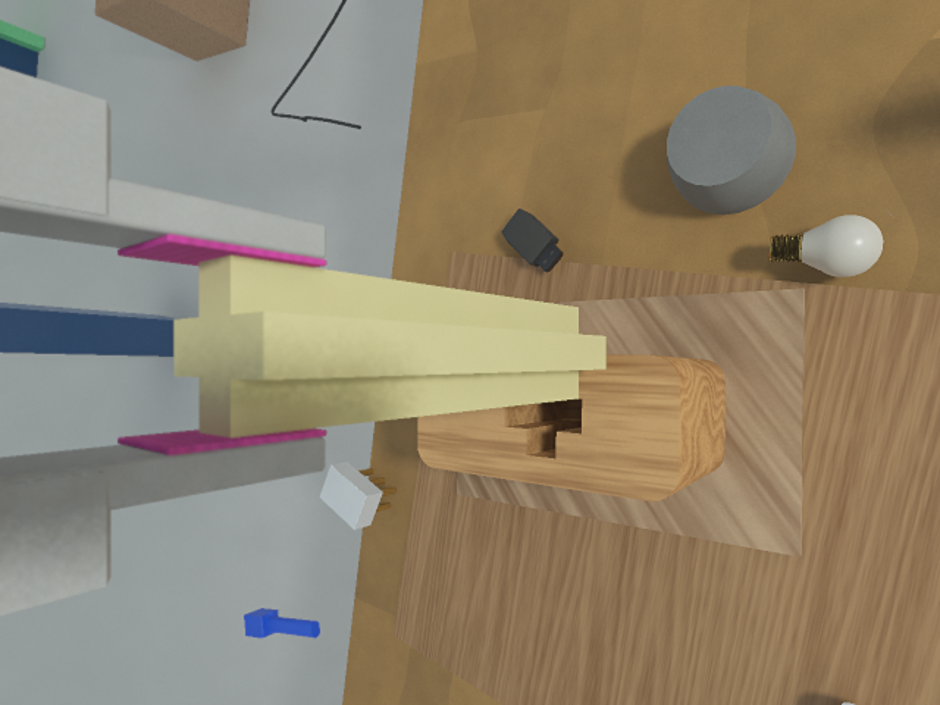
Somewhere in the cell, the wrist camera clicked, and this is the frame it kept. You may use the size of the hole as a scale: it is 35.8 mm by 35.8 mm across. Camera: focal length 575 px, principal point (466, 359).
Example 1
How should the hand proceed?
Tilt the held part's tail end 3 deg closer to the camera, pivoting on its tip. Move the held part 23.4 mm down in the image and 17.3 mm farther from the camera. Then guide it straight in.
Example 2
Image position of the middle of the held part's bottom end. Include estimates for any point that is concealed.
(564, 353)
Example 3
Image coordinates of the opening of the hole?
(541, 413)
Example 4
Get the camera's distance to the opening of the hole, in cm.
23.9 cm
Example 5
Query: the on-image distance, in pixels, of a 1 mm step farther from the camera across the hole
2.2
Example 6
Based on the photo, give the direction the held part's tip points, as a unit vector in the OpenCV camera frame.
[0.62, 0.00, 0.78]
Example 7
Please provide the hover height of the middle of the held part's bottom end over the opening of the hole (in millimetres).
11.9
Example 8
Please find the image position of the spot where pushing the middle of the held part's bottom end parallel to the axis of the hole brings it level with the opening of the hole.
(577, 353)
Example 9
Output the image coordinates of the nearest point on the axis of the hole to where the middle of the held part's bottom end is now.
(526, 415)
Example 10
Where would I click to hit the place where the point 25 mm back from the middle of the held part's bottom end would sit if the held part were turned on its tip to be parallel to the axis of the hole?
(531, 351)
